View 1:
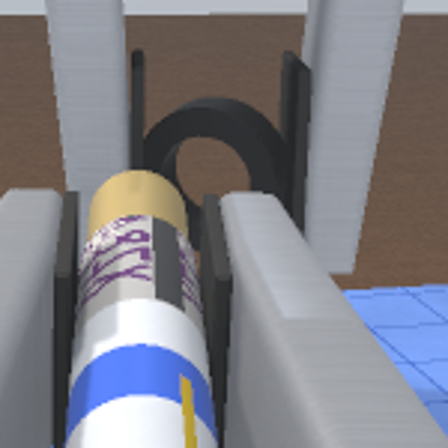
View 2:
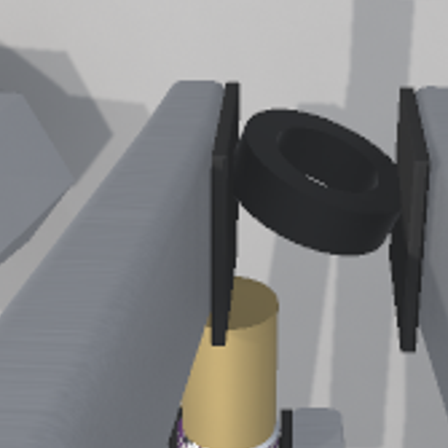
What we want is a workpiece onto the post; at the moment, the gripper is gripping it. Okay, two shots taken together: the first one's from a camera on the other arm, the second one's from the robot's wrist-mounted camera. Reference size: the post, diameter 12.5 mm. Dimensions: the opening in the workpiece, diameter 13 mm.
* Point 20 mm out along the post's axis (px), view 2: [228, 159]
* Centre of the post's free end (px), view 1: [137, 217]
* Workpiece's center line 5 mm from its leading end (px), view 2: [323, 168]

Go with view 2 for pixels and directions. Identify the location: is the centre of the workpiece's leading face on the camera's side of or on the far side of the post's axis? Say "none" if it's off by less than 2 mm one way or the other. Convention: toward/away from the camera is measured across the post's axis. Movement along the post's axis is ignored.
none

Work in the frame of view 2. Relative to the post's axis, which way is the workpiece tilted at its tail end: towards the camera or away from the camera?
Towards

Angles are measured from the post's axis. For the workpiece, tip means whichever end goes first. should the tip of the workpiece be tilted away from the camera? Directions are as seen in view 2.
no
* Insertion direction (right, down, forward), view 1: [-0.02, 0.42, -0.91]
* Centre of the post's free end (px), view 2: [228, 301]

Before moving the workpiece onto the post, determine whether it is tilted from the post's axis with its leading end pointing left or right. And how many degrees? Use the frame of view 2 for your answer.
21° left

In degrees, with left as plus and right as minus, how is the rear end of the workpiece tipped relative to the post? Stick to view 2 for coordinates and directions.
-21°
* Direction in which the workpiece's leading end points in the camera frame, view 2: [-0.36, 0.77, 0.53]
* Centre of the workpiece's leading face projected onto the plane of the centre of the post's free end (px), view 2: [302, 305]
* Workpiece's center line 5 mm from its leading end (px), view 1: [216, 172]
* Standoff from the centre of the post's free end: 14.7 mm
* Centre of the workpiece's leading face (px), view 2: [306, 202]
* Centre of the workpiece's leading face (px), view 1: [204, 182]
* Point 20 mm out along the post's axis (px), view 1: [136, 172]
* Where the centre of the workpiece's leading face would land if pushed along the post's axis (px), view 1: [210, 216]
